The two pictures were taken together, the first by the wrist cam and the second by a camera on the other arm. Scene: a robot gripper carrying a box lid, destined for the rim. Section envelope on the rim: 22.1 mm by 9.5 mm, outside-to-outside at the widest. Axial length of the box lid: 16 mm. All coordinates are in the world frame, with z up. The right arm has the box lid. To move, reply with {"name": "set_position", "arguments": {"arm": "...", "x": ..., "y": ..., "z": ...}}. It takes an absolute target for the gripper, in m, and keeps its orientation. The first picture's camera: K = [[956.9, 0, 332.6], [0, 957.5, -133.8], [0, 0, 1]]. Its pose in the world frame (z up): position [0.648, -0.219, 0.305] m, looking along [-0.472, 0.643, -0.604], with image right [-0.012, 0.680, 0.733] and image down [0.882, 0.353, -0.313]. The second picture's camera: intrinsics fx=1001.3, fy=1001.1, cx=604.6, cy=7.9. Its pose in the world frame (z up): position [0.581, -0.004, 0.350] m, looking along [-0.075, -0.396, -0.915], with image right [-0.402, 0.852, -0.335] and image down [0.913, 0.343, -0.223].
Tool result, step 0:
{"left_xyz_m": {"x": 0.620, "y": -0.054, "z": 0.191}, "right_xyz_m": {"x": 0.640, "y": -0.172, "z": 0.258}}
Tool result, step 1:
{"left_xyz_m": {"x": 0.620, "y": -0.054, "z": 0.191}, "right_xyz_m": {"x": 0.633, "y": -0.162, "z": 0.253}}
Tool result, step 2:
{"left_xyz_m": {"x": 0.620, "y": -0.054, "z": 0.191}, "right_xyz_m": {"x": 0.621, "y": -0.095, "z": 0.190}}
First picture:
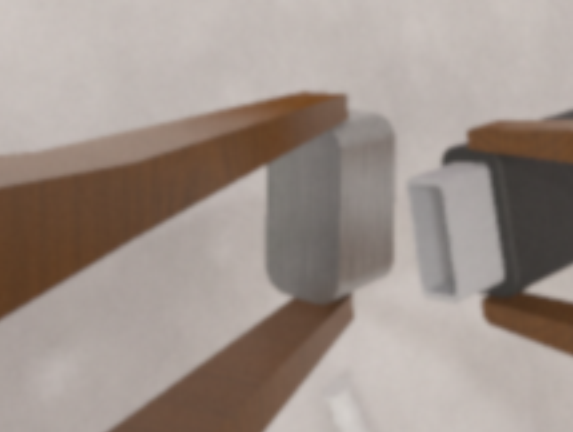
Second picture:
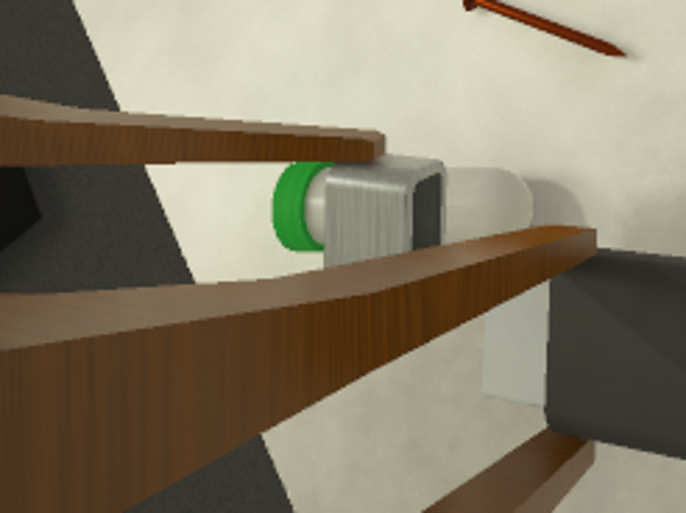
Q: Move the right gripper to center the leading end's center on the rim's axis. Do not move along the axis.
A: {"name": "set_position", "arguments": {"arm": "right", "x": 0.632, "y": -0.091, "z": 0.189}}
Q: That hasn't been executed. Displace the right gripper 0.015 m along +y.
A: {"name": "set_position", "arguments": {"arm": "right", "x": 0.621, "y": -0.080, "z": 0.190}}
